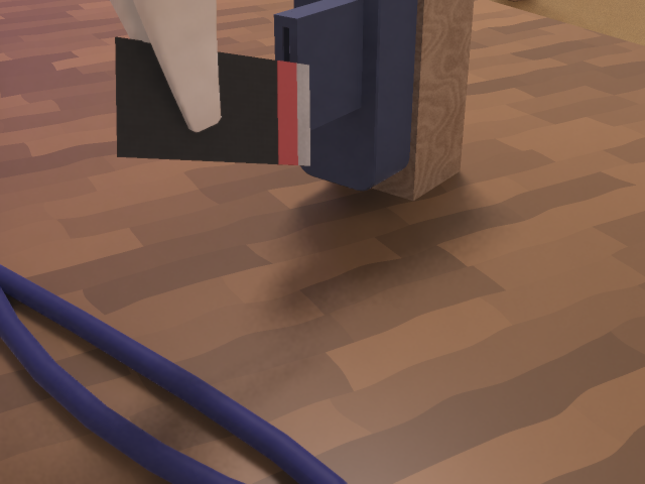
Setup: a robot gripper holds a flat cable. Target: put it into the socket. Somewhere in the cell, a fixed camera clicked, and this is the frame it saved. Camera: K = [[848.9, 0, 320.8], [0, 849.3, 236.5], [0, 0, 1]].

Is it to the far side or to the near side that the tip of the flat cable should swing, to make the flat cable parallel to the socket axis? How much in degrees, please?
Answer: Far side, 5°
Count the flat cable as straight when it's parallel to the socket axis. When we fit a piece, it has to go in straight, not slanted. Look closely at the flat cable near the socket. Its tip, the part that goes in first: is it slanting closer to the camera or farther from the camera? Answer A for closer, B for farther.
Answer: A
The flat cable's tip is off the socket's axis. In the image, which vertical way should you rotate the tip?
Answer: Up
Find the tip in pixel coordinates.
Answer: (309, 115)
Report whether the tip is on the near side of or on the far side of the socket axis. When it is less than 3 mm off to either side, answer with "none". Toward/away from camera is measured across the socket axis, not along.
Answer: Near side
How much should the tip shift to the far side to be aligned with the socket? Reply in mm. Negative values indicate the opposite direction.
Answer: 14
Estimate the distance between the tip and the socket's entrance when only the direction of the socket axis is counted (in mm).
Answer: 13 mm
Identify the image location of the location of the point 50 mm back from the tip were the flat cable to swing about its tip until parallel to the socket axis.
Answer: (159, 181)
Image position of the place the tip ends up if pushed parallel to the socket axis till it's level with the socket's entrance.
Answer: (339, 102)
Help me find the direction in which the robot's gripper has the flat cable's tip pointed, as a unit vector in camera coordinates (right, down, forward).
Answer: [0.76, -0.02, 0.65]
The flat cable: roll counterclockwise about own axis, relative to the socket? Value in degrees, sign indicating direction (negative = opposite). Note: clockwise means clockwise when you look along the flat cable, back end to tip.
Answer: 20
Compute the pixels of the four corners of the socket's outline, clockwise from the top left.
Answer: (282, 27), (288, 28), (290, 123), (284, 122)
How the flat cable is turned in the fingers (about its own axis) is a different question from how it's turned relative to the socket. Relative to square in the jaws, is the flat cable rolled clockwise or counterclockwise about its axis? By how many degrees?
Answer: Counterclockwise, 19°
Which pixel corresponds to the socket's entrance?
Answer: (286, 76)
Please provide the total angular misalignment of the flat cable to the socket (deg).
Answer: 22°
